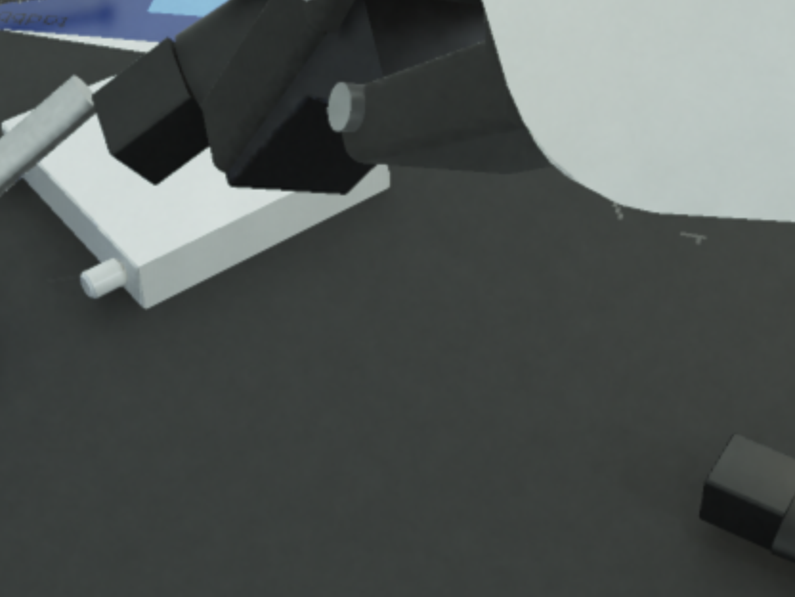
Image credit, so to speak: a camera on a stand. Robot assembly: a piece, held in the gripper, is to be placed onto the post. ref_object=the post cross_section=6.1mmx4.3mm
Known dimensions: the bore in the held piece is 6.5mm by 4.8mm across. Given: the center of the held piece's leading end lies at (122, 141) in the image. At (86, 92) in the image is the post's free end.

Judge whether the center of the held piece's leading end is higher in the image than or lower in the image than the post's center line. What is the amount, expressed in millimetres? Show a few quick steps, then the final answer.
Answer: Leading end at (122, 141), post at (86, 92)
Gap along the axis ≈ 1.4 mm
Pushed straight on, it lands at (114, 148)
Its miss has a component of 60.1 px toward the bottom of the picture
Scale that way ≈ 8.34 px/mm
Offset = 60.1 / 8.34 = 7.2 mm
Answer: lower, 7.2 mm
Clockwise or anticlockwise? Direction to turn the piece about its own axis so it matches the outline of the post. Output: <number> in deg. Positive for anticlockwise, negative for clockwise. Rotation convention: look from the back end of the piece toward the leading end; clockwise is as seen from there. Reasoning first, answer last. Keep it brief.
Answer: Across its leading end, its midline runs from (98, 124) to (146, 158)
Matched to the post, that would run from (97, 122) to (146, 160)
So it's rolled about 5° anticlockwise
Answer: -5
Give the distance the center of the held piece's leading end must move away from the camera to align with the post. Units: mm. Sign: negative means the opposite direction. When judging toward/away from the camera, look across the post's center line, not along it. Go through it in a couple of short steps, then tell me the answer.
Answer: Leading end at (122, 141), post at (86, 92)
Gap along the axis ≈ 1.4 mm
Pushed straight on, it lands at (114, 148)
Its miss has a component of 17.3 px nearer to the camera
Scale that way ≈ 1.83 px/mm
Offset = 17.3 / 1.83 = 9.5 mm
Answer: 9.5
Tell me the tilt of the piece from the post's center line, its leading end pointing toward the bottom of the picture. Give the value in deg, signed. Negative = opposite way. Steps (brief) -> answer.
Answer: Leading end at (122, 141)
10 mm back along its center line: (187, 92)
If it were straight, that would be at (185, 87)
The difference has a component of 5.0 px toward the bottom of the picture
At about 8.55 px/mm, that's 5.0 / 8.55 = 0.6 mm
Its back end leans asin(0.6 / 10) = 3° that way, so its leading end points toward the top of the picture
Answer: -3
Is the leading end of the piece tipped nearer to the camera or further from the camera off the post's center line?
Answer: further
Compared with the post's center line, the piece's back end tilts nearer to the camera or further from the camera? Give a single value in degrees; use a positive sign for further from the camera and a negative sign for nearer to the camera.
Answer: -7
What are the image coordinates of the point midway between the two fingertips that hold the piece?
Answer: (257, 38)
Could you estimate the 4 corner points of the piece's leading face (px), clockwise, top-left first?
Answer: (88, 93), (135, 128), (156, 189), (108, 155)
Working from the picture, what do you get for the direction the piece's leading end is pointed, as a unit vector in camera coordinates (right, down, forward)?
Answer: [-0.80, 0.57, 0.18]
